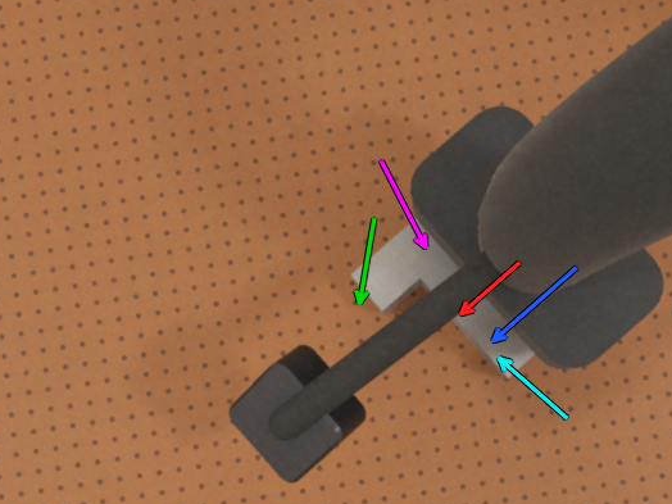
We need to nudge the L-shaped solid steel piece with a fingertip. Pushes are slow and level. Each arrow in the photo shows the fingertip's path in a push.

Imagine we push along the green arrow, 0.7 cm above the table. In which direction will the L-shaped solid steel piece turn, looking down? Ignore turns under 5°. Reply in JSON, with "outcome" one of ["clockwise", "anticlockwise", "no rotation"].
{"outcome": "anticlockwise"}
